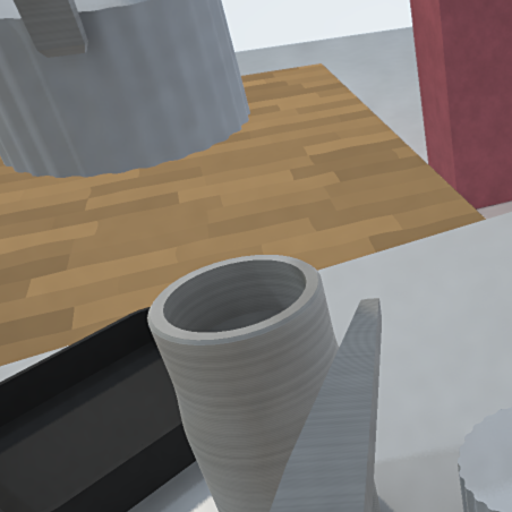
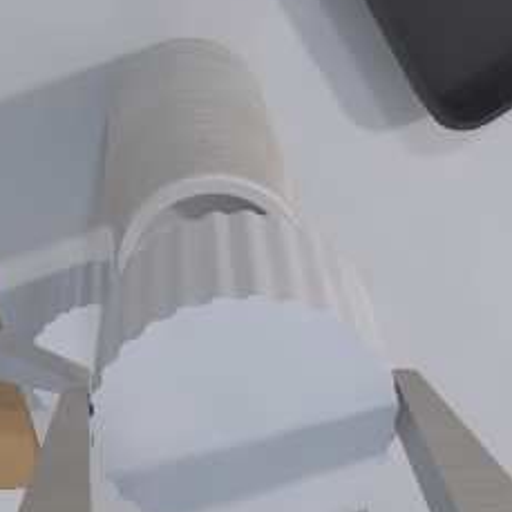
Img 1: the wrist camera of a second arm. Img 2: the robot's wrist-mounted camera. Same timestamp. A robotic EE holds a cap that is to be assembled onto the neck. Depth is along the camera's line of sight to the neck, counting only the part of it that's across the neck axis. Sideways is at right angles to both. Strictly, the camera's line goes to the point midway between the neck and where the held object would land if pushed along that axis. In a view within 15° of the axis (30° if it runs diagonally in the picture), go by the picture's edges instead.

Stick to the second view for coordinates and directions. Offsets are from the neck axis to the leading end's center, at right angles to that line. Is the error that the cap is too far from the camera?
No

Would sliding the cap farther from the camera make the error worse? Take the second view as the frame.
No

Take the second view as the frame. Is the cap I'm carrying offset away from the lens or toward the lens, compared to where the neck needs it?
It's offset toward the lens.

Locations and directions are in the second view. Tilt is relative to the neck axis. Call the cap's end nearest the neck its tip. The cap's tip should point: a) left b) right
a

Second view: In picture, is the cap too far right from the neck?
Yes

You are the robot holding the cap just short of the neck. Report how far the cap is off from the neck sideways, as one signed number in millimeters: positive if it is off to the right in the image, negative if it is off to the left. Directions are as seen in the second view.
+2.6 mm

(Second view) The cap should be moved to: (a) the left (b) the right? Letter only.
a
